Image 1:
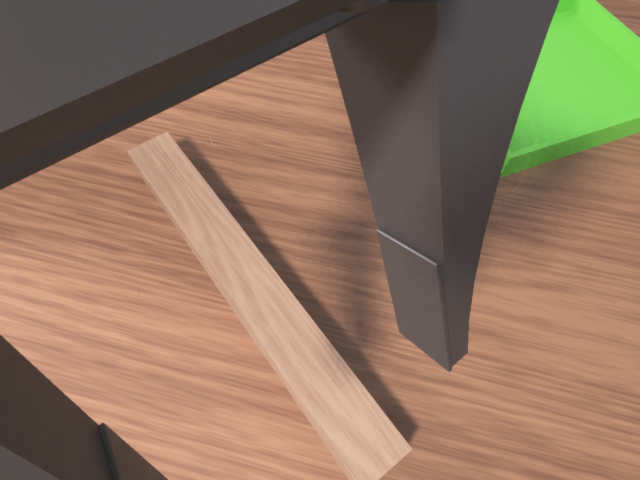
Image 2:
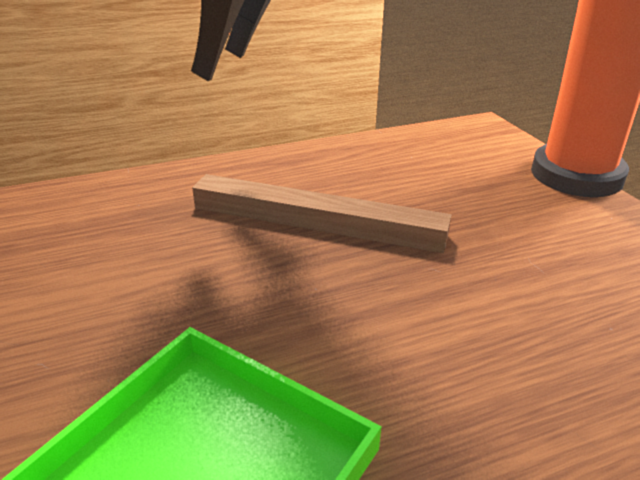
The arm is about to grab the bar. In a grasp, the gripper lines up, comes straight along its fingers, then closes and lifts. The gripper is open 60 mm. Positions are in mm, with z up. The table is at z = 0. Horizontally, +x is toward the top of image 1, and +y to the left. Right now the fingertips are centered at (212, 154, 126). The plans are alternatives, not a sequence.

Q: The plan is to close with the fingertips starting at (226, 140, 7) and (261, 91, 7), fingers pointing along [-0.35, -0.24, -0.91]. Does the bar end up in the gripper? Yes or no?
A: No

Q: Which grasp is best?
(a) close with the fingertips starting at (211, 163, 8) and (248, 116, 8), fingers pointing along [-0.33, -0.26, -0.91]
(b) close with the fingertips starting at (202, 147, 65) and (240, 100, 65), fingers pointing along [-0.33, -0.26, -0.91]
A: (a)

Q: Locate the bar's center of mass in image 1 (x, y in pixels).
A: (246, 282)

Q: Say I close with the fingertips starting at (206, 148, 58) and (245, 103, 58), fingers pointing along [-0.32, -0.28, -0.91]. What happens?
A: The fingers miss it, and close on air.

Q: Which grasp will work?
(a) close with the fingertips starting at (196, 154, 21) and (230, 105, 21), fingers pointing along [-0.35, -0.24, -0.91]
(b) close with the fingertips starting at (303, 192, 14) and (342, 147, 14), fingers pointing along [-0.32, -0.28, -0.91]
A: (a)

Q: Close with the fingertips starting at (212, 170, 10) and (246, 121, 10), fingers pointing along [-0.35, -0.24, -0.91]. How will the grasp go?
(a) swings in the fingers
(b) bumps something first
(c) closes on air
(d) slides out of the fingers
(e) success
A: e

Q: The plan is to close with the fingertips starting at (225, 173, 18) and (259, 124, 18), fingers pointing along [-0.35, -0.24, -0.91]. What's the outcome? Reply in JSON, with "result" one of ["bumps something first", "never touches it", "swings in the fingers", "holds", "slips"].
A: {"result": "holds"}

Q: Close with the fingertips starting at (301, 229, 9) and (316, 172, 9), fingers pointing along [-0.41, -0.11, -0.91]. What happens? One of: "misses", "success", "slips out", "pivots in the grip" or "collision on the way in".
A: success

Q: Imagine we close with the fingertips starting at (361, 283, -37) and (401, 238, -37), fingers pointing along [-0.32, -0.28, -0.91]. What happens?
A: A finger hits the table on the way in.
